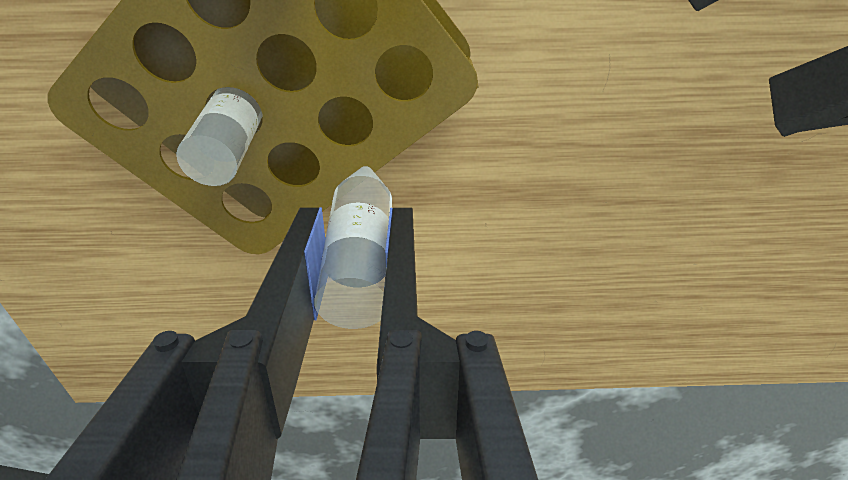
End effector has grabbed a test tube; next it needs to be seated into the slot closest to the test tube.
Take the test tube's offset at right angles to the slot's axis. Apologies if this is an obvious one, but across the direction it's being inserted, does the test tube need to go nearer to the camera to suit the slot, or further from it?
nearer
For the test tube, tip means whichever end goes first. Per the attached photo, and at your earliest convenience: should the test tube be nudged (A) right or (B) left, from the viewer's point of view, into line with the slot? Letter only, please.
B
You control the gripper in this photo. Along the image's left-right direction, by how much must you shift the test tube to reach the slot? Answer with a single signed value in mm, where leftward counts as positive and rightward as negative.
+11 mm
